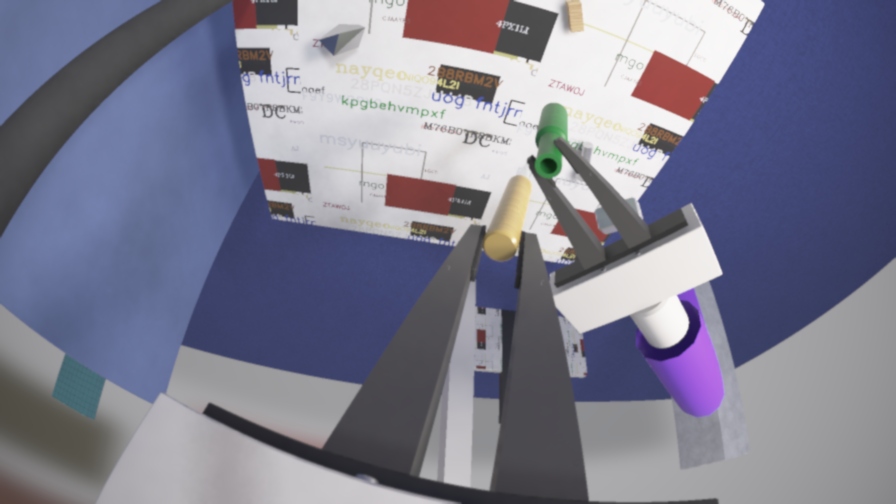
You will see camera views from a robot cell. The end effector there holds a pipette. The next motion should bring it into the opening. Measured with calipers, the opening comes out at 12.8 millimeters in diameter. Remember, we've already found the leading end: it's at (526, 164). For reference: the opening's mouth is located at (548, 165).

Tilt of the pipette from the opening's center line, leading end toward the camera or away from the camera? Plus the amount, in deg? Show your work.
Leading end at (526, 164)
50 mm back along its center line: (518, 189)
If it were straight, that would be at (517, 199)
The difference has a component of 9.9 px toward the camera
At about 1.5 px/mm, that's 9.9 / 1.5 = 6.6 mm
Its rear end leans asin(6.6 / 50) = 8° that way, so its leading end points away from the camera
Answer: away, 8 degrees

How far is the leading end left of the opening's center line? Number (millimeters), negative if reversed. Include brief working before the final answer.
Leading end at (526, 164), opening at (548, 165)
Gap along the axis ≈ 5.7 mm
Pushed straight in, it lands at (527, 161)
Its miss has a component of 21.5 px left
Scale that way ≈ 1.41 px/mm
Offset = 21.5 / 1.41 = 15.2 mm
Answer: +15.2

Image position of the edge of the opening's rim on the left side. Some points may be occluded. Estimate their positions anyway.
(539, 164)

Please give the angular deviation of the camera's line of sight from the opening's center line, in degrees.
24 degrees

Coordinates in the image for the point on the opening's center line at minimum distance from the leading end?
(548, 169)

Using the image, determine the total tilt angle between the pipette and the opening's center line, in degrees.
8 degrees
